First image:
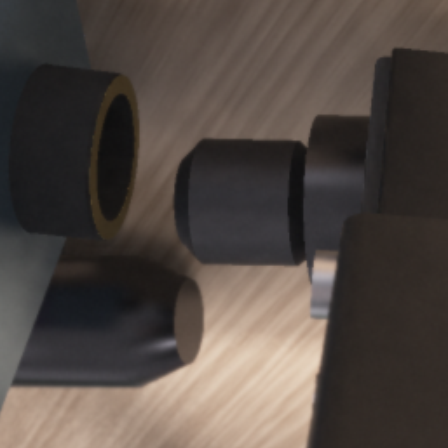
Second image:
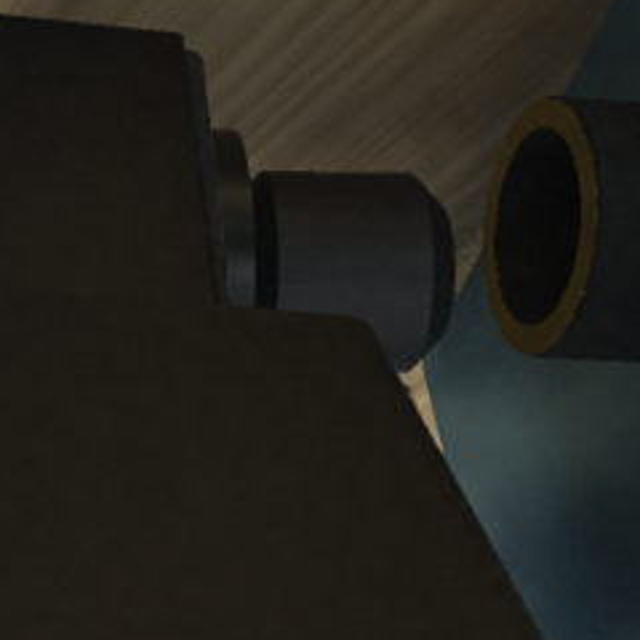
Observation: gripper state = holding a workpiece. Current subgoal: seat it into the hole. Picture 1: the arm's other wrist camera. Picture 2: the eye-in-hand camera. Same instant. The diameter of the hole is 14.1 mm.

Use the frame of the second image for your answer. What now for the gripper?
Tilt the workpiece's tail end 3.0° up in the image and 5.8° closer to the camera, pivoting on its tip. Move the workpiece 3.6 mm up in the image and 3.4 mm farther from the camera. Then push it straight in.
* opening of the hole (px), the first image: (116, 157)
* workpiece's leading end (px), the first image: (186, 201)
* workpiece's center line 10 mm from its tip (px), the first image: (280, 203)
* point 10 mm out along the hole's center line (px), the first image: (210, 168)
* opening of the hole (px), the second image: (535, 226)
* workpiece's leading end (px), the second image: (435, 273)
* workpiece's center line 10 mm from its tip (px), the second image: (289, 272)
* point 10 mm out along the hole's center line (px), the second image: (400, 218)
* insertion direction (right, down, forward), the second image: [0.99, 0.05, 0.16]
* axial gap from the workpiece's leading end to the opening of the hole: 8.5 mm
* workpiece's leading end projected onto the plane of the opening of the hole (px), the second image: (553, 279)
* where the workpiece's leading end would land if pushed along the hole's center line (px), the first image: (104, 192)
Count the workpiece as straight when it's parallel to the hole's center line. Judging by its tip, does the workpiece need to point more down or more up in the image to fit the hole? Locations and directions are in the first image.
up
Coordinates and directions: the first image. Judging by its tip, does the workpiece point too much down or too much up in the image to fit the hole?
down
